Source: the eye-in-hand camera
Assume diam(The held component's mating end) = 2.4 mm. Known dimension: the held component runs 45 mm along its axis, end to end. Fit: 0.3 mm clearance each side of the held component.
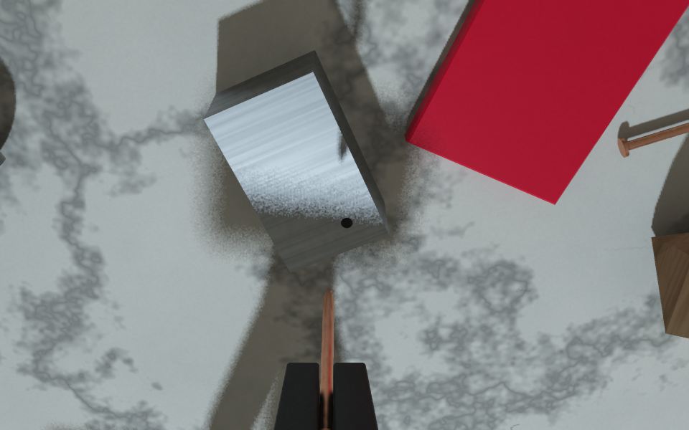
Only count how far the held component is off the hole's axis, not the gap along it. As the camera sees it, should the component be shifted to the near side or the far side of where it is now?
the near side

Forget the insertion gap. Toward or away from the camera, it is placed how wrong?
Too far away from the camera

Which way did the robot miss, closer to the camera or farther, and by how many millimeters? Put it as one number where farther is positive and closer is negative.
+4.7 mm

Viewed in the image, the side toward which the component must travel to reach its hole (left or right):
Right

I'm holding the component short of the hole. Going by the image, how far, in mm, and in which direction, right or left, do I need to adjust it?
4.5 mm, right

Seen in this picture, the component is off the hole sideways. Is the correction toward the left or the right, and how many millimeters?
Toward the right, 4.5 mm
